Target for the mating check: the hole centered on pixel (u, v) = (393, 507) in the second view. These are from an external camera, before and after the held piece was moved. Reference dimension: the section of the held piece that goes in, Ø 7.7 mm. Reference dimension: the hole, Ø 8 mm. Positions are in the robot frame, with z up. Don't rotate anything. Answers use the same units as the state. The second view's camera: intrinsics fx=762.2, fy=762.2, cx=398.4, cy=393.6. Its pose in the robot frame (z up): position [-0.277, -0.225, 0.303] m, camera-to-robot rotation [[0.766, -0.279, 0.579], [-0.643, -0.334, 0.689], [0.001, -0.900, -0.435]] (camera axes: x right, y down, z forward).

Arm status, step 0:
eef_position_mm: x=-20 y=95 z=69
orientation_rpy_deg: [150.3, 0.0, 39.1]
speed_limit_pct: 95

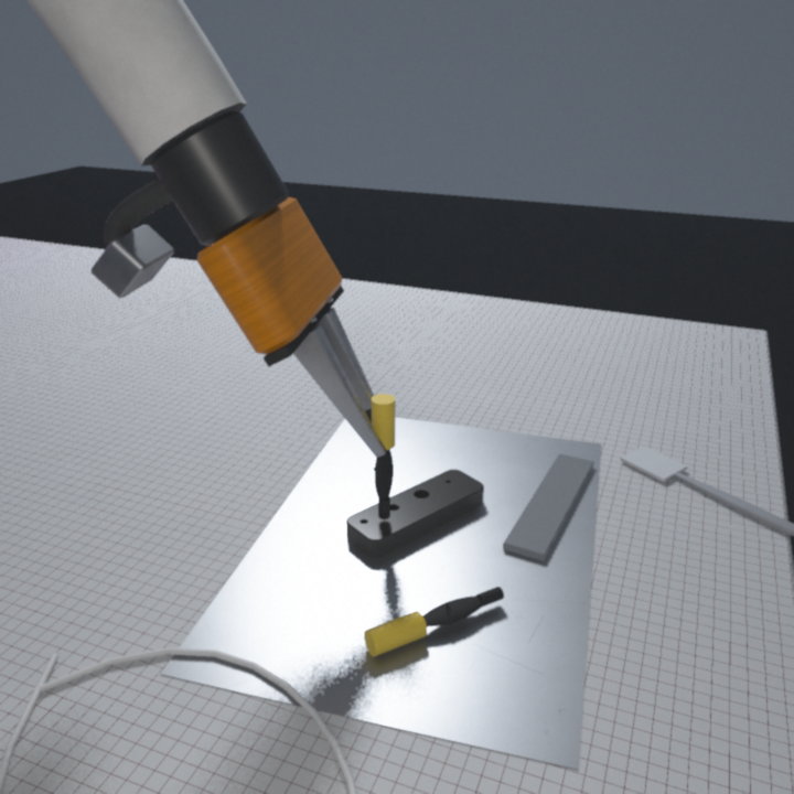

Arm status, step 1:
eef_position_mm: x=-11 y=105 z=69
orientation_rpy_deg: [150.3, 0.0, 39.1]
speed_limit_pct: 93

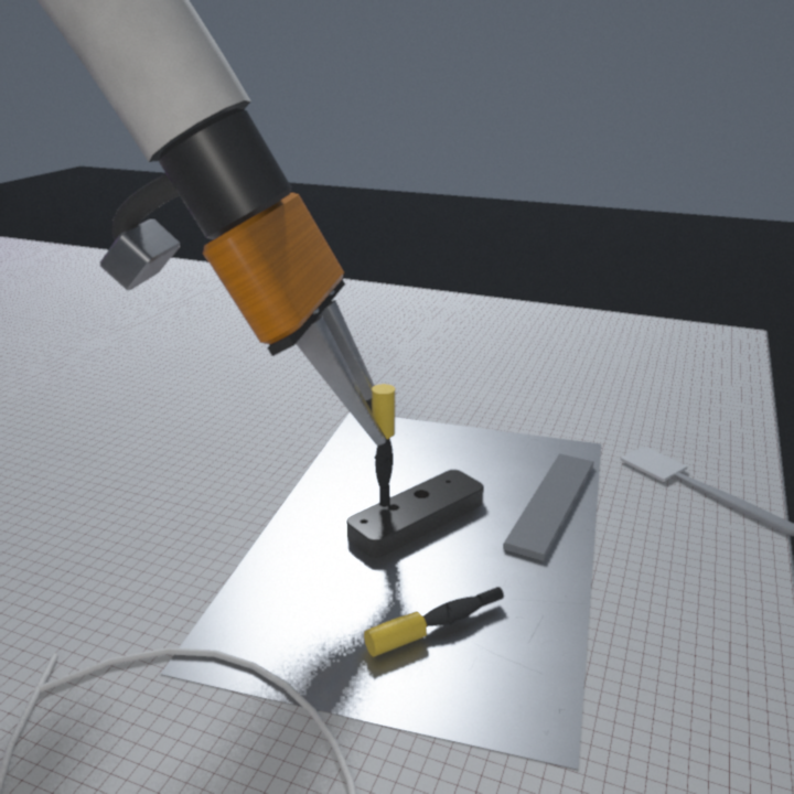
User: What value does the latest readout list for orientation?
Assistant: [150.3, 0.0, 39.1]

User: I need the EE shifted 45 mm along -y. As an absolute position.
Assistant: x=-11 y=60 z=69
